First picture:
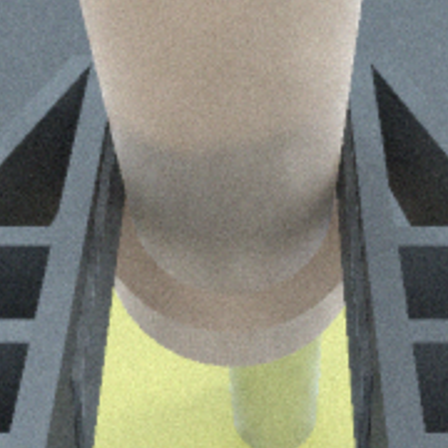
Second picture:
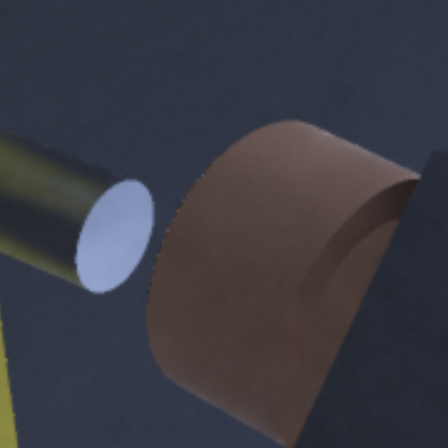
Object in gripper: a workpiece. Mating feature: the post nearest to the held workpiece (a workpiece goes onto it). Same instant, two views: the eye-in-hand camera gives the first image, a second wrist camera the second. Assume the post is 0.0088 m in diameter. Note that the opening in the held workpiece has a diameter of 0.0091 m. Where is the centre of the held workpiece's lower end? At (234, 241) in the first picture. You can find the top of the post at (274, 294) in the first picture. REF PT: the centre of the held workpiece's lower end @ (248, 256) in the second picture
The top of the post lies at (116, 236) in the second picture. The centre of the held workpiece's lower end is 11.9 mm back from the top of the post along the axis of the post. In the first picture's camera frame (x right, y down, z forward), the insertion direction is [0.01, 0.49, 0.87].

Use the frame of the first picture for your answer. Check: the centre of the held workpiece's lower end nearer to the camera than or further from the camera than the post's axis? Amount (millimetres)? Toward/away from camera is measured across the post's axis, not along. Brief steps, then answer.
The first picture: leading end at (234, 241), post at (274, 294)
The second picture: leading end at (248, 256), post at (116, 236)
Let g be the gap along the axis, d the offset away from the first picture's camera, and s the offset to the right in the first picture
s ≈ -3.2 mm
In the first picture it looks 4.2 mm out along the axis: 0.38 g + 0.92 d + 0.03 s = 4.2
In the second picture it looks 8.8 mm out along the axis: 0.84 g + 0.42 d + 0.34 s = 8.8
Solving: g = 11.9 mm, d = -0.2 mm
=> 0.2 mm nearer

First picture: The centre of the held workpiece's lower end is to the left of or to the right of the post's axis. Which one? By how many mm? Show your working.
Leading end at (234, 241), post at (274, 294)
Gap along the axis ≈ 11.9 mm
Pushed straight on, it lands at (237, 298)
Its miss has a component of 36.6 px to the left
Scale that way ≈ 11.57 px/mm
Offset = 36.6 / 11.57 = 3.2 mm
=> 3.2 mm left

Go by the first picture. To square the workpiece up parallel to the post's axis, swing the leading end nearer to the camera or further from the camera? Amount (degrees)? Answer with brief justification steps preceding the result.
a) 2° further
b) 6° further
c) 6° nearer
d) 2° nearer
If it were straight, the workpiece would be seen about 24° from end-on
It's seen about 18° from end-on
Its tail end leans 24 - 18 = 6° nearer to the camera, so its leading end points further from the camera
=> c

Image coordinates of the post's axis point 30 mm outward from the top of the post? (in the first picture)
(273, 129)

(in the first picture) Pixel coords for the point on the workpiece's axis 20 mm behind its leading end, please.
(229, 152)

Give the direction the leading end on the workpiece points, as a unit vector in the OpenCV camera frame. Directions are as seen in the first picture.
[0.00, 0.39, 0.92]

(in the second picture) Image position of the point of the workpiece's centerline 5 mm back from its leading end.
(303, 284)

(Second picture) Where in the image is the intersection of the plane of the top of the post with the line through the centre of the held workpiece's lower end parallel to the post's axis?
(113, 201)

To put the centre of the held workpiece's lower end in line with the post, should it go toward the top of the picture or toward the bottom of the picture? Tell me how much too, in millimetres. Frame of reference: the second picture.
2.3 mm down

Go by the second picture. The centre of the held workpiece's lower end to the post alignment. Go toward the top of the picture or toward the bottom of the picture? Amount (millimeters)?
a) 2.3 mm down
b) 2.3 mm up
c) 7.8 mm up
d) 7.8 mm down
a
